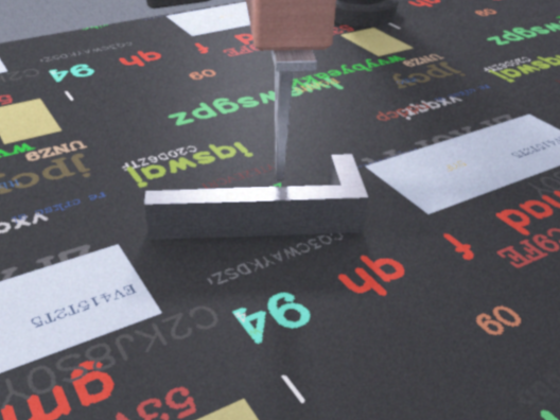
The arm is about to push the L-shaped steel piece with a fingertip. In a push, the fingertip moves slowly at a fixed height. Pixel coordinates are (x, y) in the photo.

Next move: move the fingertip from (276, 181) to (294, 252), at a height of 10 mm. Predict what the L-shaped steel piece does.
It slides, and turns clockwise by about 25° (seen from above).
